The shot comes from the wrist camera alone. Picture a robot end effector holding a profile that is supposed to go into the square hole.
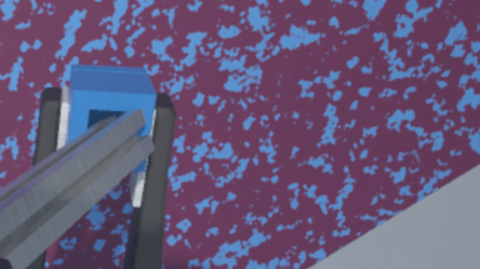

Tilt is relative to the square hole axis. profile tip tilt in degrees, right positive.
21

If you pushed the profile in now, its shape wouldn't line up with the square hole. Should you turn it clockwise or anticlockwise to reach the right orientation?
Turn it clockwise.

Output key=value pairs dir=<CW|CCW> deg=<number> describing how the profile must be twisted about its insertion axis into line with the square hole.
dir=CW deg=26

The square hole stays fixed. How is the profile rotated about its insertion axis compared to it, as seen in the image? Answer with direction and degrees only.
counterclockwise 26 degrees

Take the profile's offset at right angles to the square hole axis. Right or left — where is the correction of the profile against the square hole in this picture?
Left

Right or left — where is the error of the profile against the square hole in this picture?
Right

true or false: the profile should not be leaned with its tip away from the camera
true
